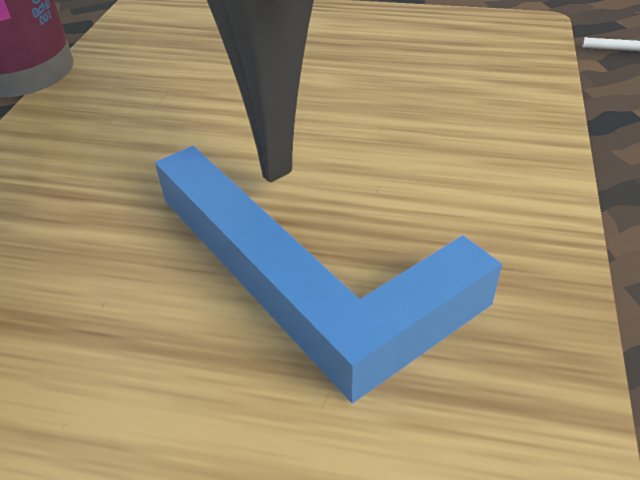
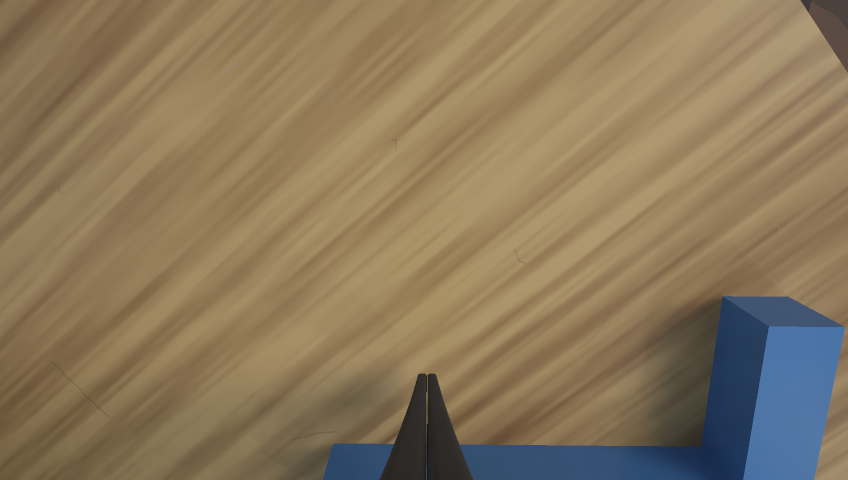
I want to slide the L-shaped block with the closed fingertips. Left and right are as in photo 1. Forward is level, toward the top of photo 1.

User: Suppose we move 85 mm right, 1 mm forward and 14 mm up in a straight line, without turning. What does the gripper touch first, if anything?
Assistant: Nothing
